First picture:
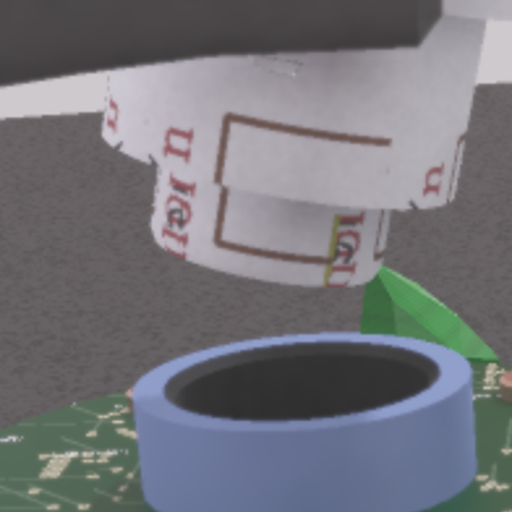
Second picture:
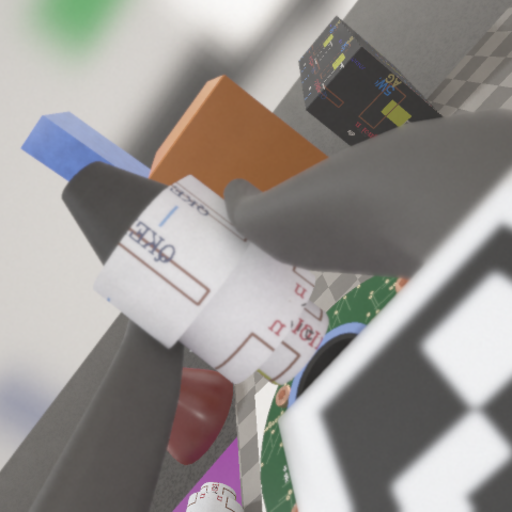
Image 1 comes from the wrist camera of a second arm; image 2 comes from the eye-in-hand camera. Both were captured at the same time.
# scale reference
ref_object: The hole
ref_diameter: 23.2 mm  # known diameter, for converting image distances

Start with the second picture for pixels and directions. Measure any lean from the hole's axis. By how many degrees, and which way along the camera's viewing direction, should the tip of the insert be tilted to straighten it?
13° away from the camera
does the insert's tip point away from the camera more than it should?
no
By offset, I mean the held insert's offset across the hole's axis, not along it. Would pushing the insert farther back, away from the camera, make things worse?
No
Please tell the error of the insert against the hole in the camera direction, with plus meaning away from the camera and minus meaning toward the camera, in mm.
-3.0 mm
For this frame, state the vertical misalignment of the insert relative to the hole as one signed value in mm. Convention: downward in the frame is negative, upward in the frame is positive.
+1.7 mm
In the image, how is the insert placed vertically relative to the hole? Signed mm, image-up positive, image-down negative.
+1.7 mm
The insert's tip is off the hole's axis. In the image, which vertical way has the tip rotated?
Down
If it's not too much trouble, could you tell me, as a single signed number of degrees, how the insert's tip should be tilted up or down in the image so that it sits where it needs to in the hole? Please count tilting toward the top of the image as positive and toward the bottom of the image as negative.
+4°
